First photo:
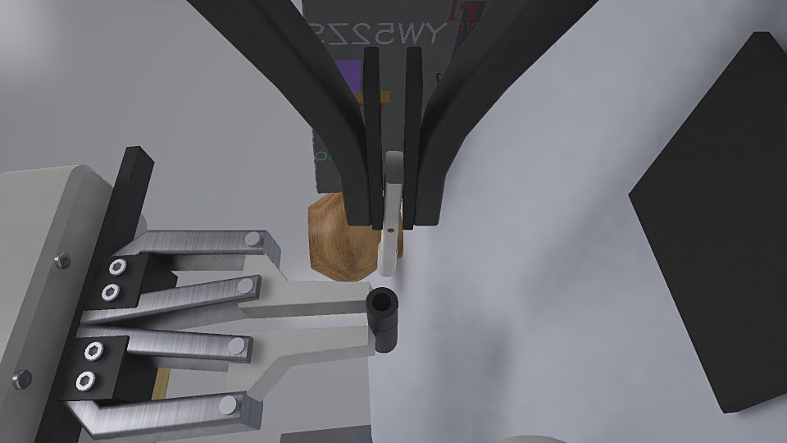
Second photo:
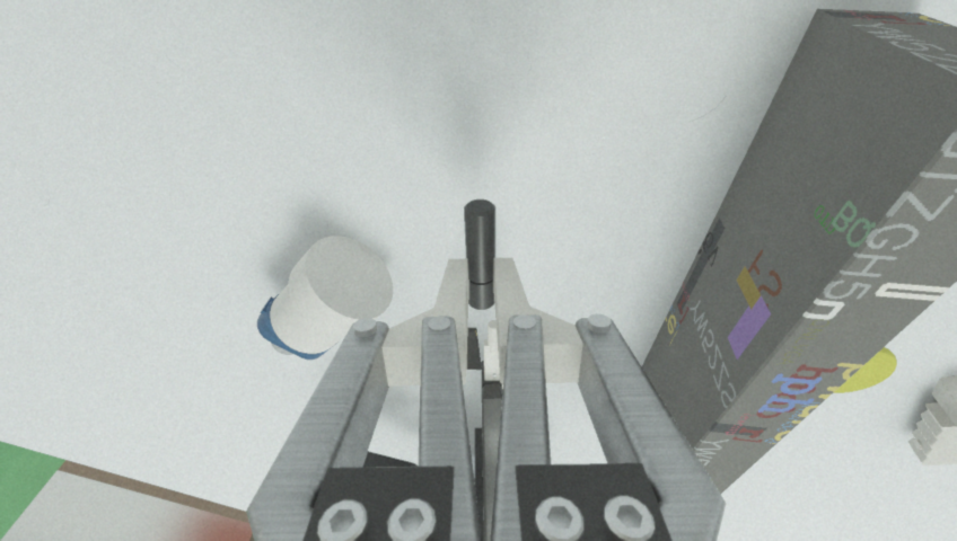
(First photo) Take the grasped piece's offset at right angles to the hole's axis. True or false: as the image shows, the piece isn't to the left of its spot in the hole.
True
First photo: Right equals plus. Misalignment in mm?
1.4 mm
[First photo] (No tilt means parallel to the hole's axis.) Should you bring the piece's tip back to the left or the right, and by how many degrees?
The right, 3°
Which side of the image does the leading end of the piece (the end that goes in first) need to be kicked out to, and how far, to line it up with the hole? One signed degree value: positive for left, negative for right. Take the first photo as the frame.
-3°
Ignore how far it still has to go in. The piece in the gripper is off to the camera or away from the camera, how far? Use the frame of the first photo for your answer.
Away from the camera, 3.9 mm.
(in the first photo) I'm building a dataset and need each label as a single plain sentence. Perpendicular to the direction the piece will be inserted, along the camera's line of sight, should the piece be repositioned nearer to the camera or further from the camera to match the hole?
It should be repositioned nearer to the camera.
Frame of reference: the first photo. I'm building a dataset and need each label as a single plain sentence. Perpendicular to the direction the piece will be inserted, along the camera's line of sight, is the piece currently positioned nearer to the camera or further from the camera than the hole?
It is positioned further from the camera.
